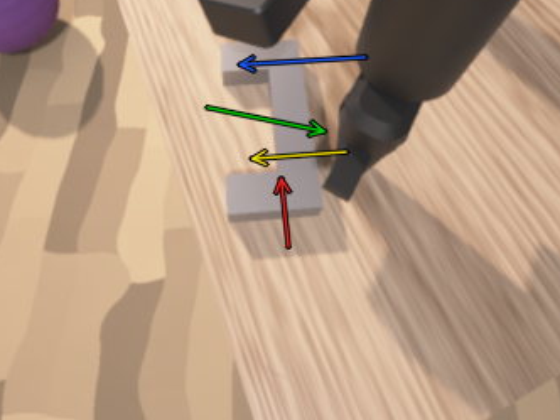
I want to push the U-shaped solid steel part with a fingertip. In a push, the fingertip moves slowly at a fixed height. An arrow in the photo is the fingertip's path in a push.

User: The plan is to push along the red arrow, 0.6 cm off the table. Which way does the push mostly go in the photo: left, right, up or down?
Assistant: up

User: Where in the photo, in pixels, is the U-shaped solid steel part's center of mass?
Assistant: [275, 123]

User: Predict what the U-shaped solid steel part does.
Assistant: It slides along with almost no turn.
